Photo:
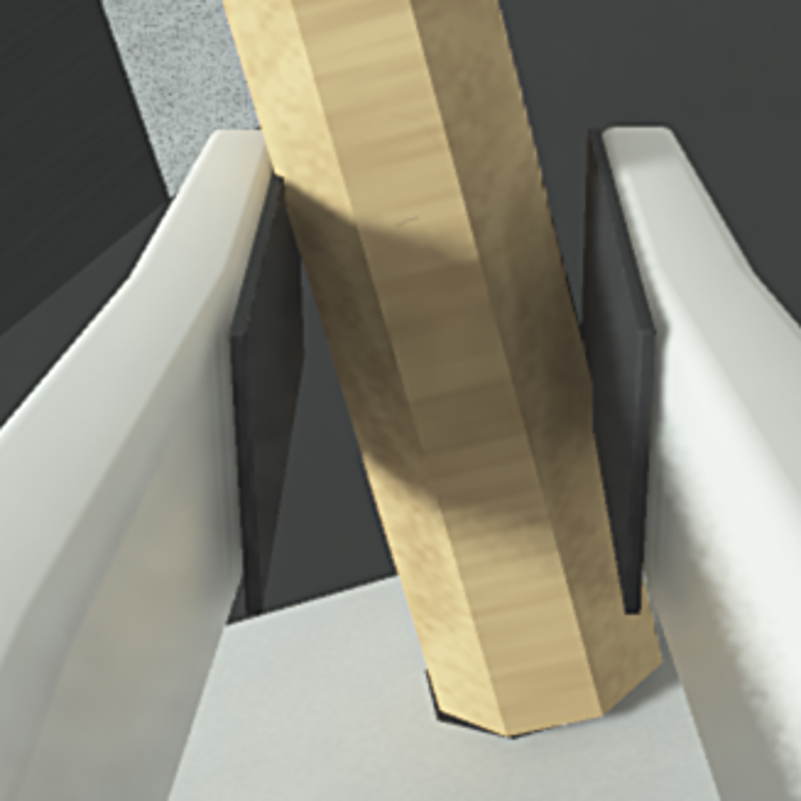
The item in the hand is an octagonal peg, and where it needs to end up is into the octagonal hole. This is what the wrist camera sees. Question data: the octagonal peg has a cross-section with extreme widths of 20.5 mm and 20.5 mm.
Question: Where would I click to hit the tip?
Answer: (548, 659)
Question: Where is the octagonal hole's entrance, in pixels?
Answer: (538, 663)
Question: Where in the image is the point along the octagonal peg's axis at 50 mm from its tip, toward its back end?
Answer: (407, 153)
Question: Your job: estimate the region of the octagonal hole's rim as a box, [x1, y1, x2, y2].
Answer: [426, 598, 654, 736]
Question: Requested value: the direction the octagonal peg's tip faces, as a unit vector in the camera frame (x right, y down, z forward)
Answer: [0.26, 0.91, 0.32]
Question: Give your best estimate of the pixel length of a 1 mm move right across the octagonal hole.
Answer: 10.7
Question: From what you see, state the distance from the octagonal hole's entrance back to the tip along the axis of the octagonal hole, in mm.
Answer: 1 mm
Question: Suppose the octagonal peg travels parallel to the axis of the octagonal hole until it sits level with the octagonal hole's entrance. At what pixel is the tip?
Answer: (551, 671)
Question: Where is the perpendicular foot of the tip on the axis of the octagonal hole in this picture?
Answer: (535, 651)
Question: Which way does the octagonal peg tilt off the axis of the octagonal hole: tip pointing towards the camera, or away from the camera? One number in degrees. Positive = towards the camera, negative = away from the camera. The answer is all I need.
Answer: -1
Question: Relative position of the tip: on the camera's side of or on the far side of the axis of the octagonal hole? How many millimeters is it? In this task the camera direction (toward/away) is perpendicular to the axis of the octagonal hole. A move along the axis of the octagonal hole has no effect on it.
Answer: camera's side, 2 mm
